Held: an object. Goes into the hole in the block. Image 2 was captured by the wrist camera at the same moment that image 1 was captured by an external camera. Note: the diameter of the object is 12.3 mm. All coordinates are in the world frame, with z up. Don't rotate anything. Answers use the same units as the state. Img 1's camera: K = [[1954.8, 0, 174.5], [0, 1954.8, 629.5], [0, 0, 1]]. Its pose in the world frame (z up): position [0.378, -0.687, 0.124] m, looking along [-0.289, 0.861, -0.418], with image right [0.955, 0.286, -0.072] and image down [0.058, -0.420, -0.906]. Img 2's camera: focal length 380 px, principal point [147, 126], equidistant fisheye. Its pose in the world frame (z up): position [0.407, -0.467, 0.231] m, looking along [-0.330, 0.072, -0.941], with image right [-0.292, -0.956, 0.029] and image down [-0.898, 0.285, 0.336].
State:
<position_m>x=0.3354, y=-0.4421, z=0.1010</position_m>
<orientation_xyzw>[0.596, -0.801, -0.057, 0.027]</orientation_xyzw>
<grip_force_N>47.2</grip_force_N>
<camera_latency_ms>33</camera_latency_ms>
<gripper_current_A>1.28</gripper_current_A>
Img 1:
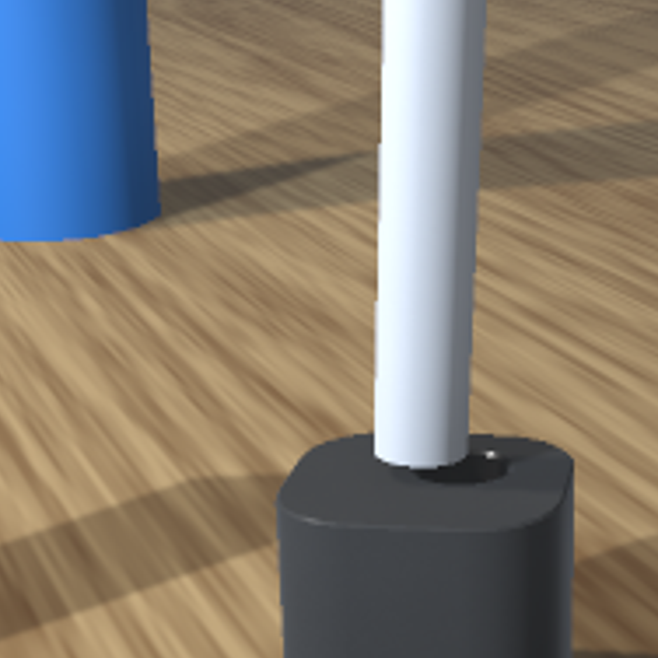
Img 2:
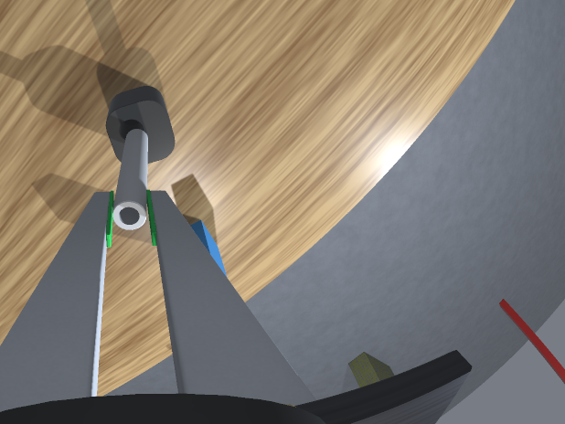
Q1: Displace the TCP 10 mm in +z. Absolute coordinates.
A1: x=0.3354, y=-0.4421, z=0.1110
